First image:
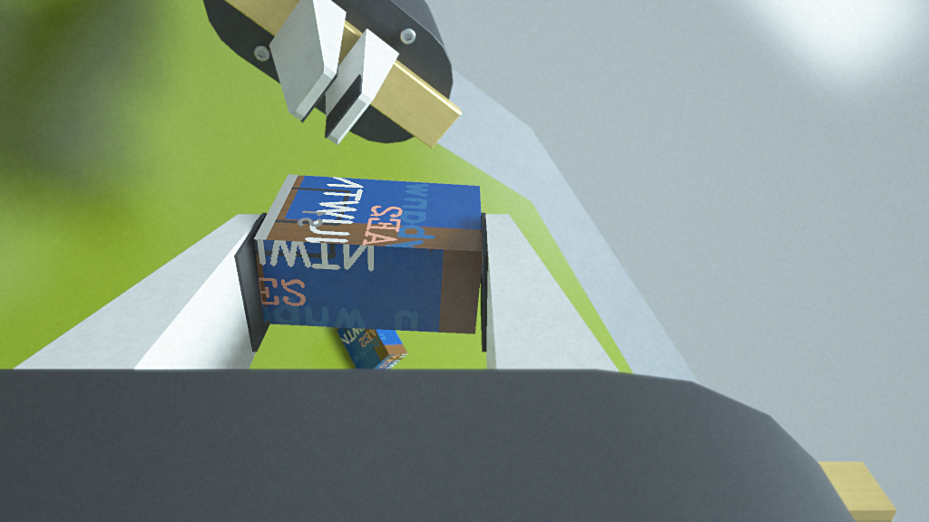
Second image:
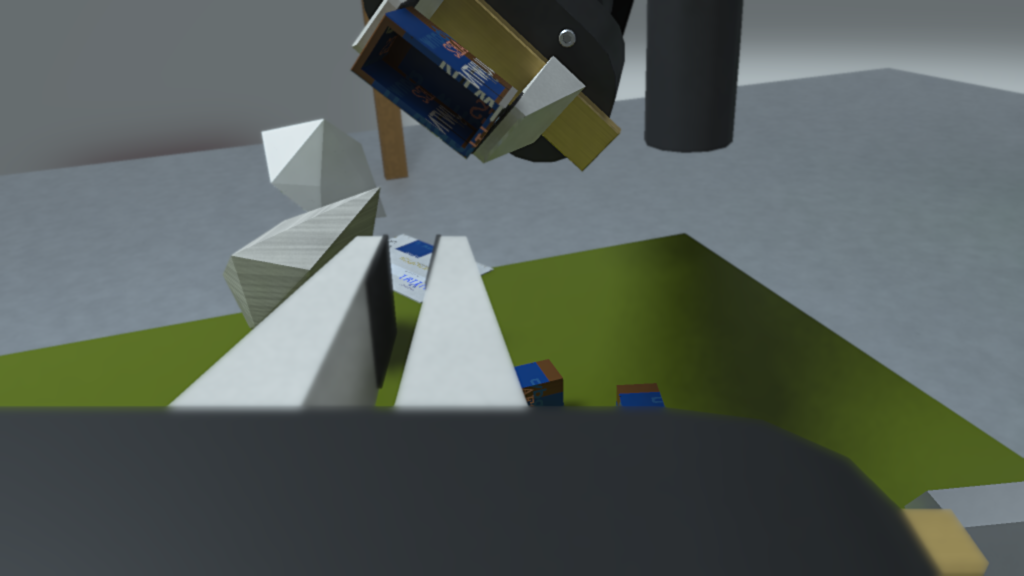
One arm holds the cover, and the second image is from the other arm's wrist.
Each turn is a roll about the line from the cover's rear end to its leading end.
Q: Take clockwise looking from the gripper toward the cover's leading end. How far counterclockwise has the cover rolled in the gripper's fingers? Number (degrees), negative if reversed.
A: -4

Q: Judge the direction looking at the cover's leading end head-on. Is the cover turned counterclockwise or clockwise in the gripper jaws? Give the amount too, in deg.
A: Counterclockwise, 4 degrees

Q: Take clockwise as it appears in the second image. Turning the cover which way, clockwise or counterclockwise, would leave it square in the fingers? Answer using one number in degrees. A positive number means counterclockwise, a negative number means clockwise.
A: -4

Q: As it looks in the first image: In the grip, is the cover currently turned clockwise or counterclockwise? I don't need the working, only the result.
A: Clockwise
